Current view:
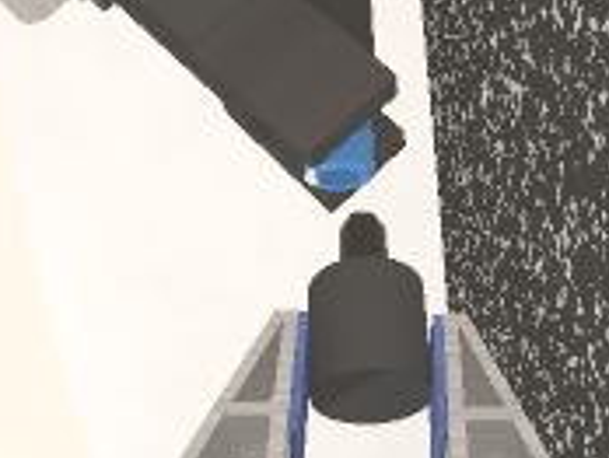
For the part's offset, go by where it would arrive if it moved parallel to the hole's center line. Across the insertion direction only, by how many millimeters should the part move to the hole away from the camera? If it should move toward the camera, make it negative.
+8.8 mm
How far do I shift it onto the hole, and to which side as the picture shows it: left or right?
3.7 mm to the left
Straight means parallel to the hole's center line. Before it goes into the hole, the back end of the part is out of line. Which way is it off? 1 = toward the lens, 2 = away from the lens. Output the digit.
1
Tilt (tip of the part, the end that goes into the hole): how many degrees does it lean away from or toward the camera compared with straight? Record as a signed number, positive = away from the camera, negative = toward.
19°
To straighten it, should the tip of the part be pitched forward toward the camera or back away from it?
The tip should be pitched forward toward the camera.
